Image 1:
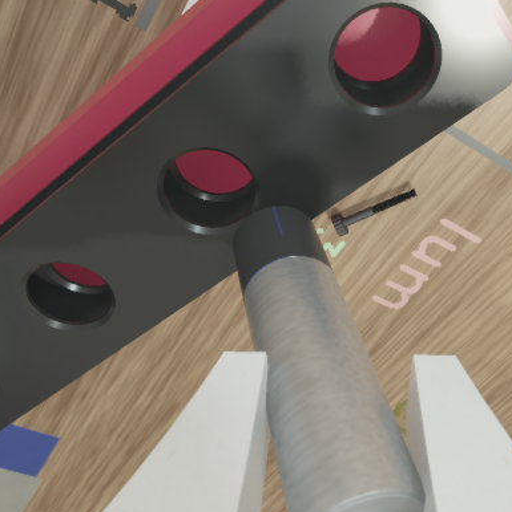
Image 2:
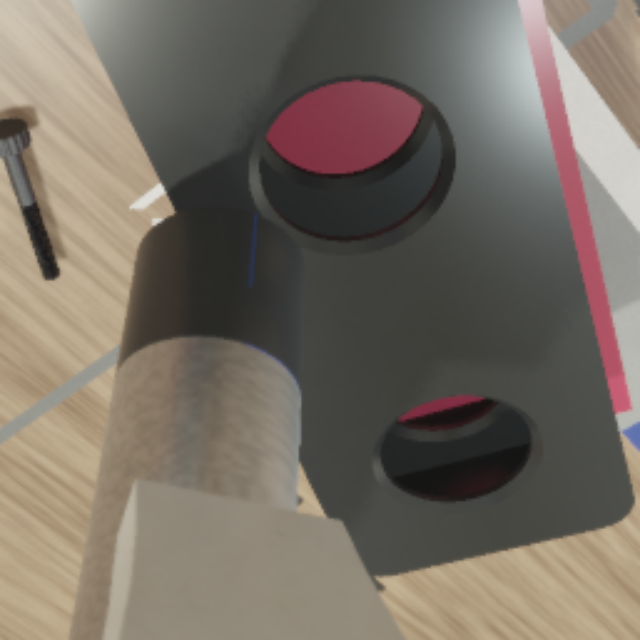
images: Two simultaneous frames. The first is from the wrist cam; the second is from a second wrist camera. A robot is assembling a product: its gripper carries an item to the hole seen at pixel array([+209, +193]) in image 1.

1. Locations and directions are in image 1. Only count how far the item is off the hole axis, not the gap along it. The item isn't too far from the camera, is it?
Yes, it is.
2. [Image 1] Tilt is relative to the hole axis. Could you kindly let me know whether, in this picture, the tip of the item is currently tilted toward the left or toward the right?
The tip is tilted toward the left.
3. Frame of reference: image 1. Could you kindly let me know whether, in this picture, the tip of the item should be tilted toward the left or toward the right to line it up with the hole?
The tip should be tilted toward the right.
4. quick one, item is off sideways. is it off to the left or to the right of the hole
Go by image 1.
to the right
